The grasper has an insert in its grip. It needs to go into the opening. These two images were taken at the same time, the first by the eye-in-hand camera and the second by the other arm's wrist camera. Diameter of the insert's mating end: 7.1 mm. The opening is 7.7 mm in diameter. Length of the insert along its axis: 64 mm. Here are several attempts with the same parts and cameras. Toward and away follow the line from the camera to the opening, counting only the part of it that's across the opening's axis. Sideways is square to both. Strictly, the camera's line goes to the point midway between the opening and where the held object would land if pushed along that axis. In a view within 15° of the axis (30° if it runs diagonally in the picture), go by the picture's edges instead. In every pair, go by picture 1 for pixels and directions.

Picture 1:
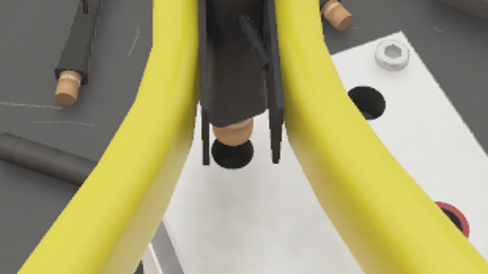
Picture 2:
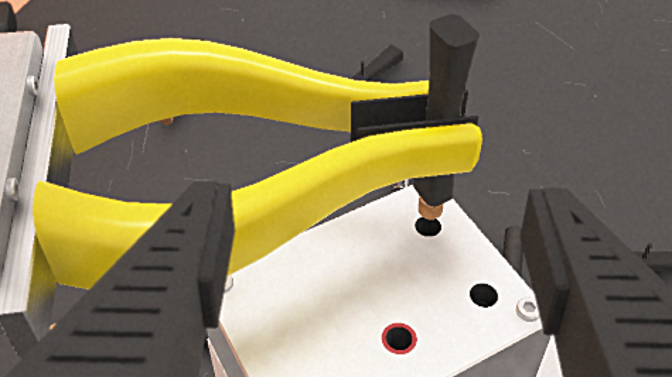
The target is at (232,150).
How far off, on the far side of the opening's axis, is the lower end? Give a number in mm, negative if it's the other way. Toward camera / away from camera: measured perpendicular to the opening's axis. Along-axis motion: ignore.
0.0
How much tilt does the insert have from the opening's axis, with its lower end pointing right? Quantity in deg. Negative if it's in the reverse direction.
0.0
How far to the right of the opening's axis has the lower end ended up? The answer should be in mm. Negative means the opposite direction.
0.0
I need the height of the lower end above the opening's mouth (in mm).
7.3 mm

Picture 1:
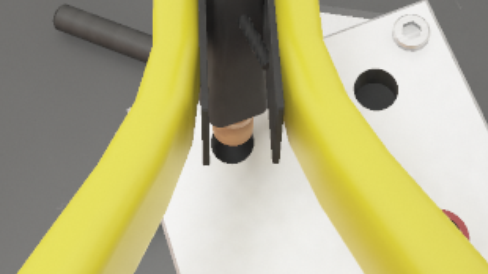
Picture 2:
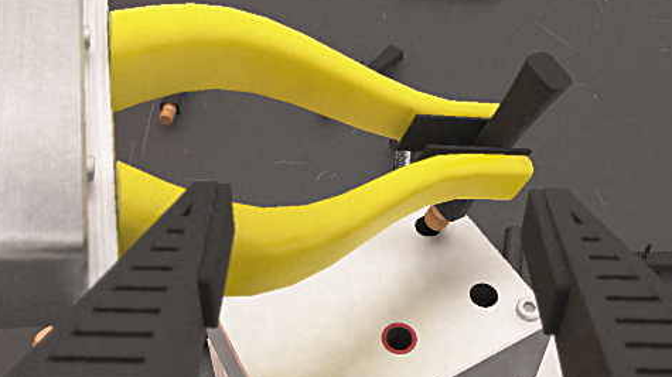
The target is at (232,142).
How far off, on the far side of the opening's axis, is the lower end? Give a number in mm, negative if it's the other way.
1.4
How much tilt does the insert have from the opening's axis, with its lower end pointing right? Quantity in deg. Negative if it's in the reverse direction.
-13.9
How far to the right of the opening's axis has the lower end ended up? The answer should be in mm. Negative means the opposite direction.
1.1
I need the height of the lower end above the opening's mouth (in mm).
2.6 mm

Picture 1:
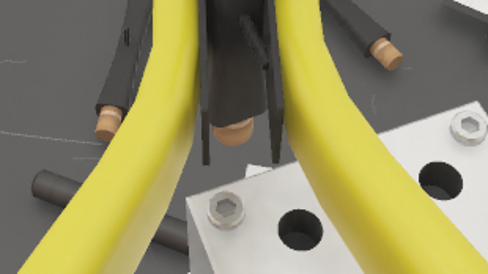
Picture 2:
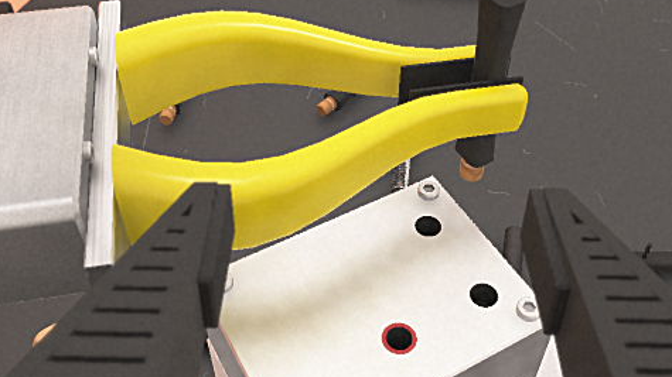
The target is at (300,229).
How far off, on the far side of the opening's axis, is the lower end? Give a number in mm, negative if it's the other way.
13.7
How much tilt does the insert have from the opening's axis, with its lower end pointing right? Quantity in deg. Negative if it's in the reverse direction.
0.0
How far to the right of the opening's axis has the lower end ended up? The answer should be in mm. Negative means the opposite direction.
-12.8
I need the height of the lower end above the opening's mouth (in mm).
8.1 mm
